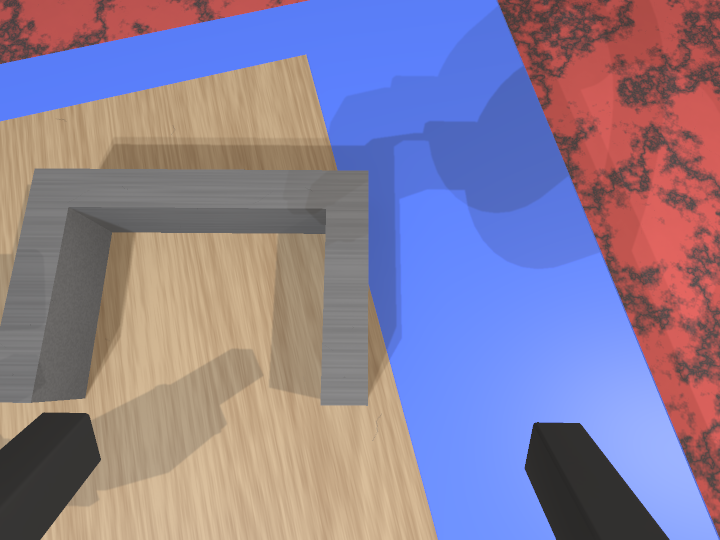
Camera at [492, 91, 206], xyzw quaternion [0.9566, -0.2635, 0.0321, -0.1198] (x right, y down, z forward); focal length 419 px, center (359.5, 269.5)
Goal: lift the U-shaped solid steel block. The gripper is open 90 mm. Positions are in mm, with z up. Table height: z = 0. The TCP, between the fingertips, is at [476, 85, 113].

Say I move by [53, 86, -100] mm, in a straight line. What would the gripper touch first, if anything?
The U-shaped solid steel block

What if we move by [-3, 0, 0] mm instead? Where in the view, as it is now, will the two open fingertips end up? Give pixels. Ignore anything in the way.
[82, 445] and [517, 454]

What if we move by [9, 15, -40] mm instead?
[181, 361] and [472, 366]

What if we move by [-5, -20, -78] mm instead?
[230, 464] and [470, 469]

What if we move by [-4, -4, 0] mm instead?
[85, 467] and [526, 477]

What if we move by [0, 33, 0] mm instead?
[40, 303] and [440, 311]

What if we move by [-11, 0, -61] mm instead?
[175, 430] and [435, 435]
